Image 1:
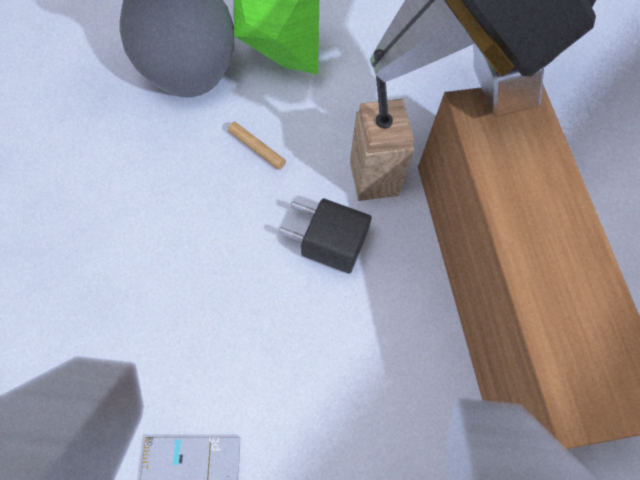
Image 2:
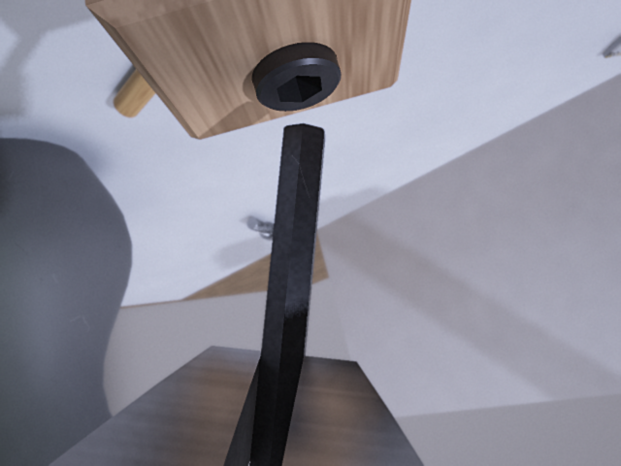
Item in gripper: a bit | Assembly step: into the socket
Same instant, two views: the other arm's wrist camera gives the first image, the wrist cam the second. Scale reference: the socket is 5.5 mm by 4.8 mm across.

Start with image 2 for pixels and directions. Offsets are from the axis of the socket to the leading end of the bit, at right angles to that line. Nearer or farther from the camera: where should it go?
nearer

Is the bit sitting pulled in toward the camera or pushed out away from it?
Pushed out away from the camera, 0.8 mm.

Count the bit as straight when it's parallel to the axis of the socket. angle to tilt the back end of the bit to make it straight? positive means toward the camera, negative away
+7°

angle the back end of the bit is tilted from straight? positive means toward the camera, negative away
-7°

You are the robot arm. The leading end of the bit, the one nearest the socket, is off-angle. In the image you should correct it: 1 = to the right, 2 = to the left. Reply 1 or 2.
2
